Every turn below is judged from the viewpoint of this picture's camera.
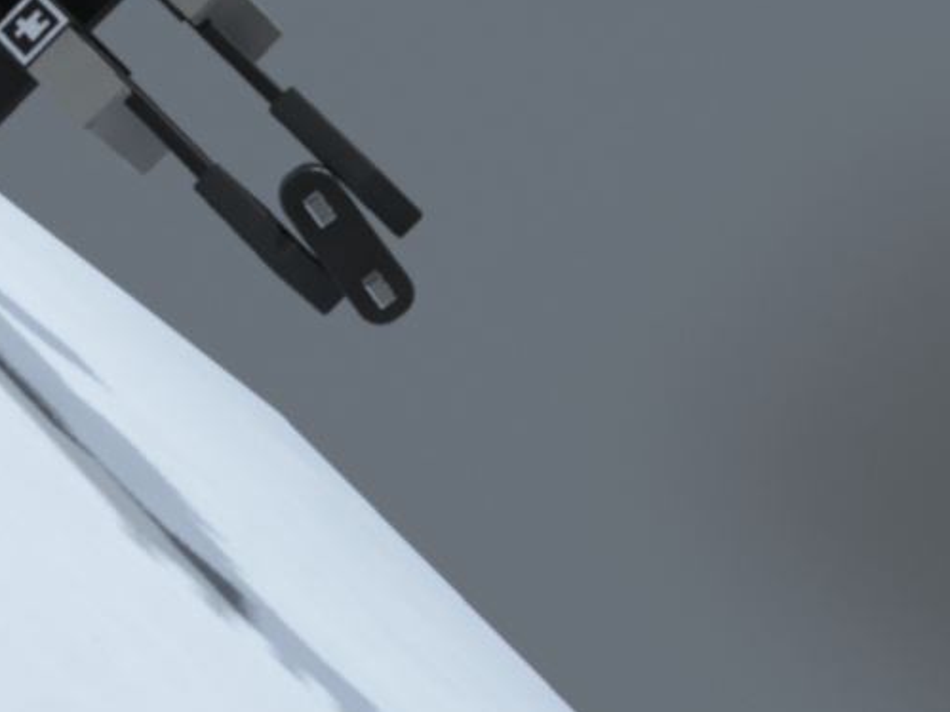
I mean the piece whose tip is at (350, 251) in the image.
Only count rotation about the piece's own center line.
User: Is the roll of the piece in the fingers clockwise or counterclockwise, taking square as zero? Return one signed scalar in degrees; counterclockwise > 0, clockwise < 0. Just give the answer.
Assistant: -9

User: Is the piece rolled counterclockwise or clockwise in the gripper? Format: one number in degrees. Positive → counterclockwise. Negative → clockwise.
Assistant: -9
